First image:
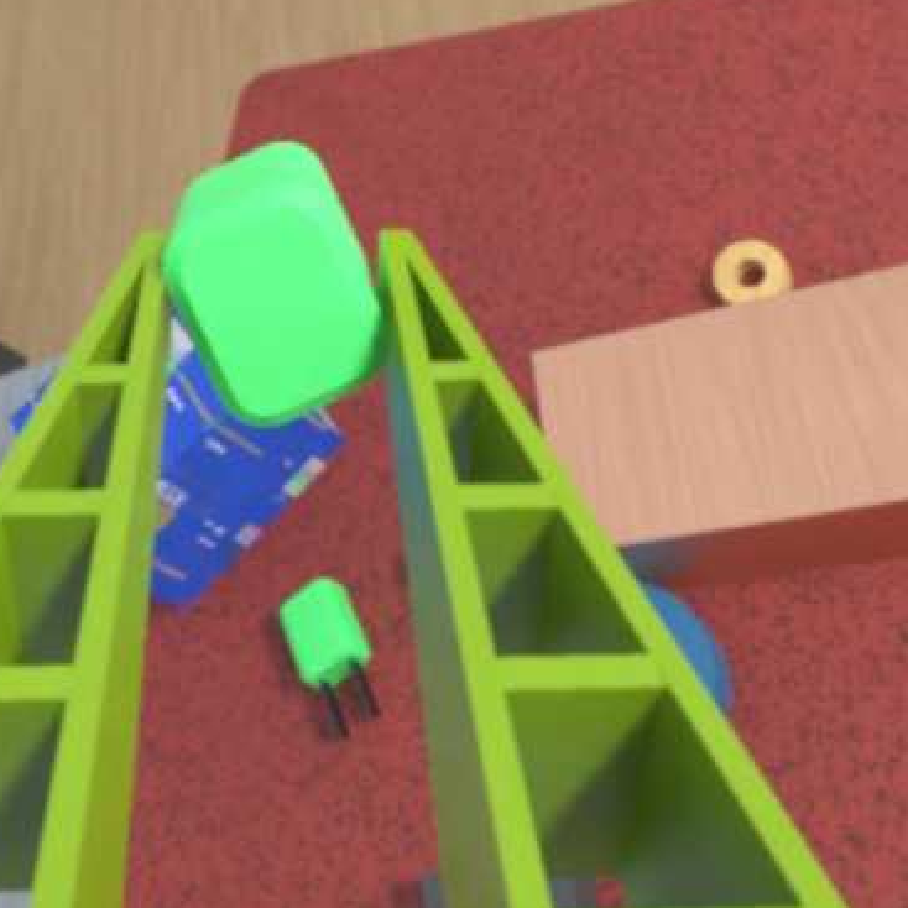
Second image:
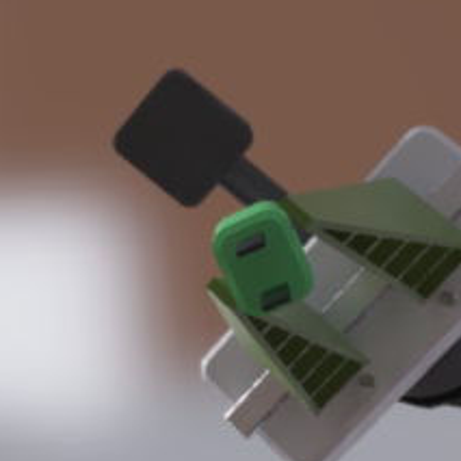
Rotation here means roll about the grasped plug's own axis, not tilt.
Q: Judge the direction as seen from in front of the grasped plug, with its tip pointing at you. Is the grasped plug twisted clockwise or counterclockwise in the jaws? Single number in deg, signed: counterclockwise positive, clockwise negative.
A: -25
